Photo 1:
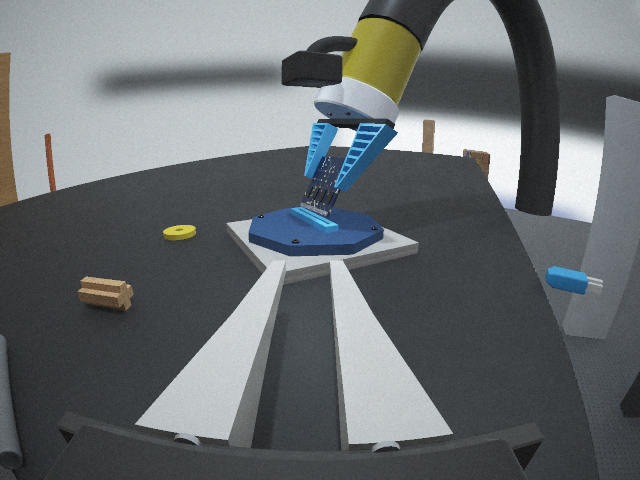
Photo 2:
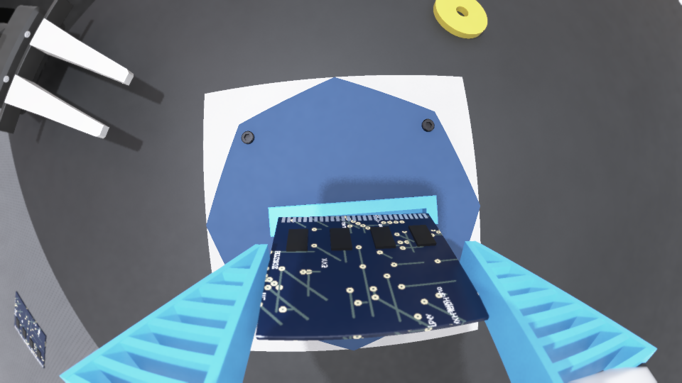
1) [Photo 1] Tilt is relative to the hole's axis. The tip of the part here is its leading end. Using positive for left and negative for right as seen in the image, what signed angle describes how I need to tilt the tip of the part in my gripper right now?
-24°
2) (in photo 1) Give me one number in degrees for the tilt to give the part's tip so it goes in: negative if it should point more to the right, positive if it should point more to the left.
-24°
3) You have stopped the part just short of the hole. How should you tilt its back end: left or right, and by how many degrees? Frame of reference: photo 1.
Left, 24°
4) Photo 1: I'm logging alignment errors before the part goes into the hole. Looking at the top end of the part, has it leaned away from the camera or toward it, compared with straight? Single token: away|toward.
away
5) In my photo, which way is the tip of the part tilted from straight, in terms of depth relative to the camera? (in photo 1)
Toward the camera
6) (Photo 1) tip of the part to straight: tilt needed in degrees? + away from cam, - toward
+16°
